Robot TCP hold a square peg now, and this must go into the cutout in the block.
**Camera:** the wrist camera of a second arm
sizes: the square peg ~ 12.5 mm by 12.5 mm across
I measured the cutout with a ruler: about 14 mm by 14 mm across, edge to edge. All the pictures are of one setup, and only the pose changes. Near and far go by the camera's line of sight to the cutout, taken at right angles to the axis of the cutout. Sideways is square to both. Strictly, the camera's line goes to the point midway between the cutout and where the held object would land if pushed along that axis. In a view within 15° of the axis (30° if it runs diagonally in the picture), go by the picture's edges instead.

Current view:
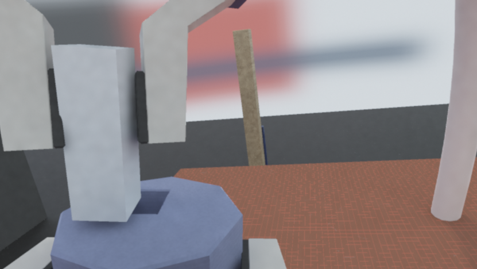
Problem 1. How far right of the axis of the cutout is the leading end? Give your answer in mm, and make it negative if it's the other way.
-8

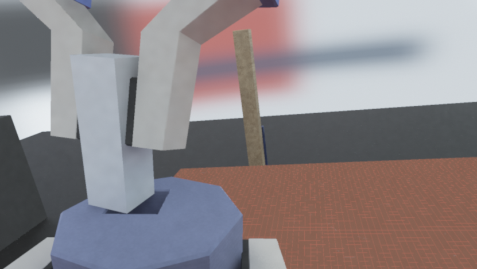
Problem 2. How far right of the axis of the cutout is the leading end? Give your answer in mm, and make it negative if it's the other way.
-4

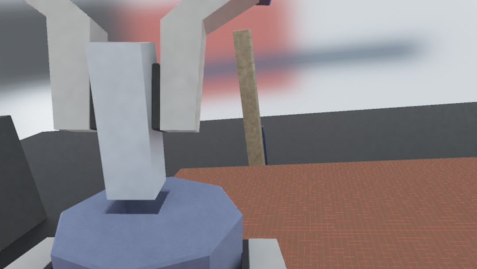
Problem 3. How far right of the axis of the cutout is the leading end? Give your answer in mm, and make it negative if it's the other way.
0
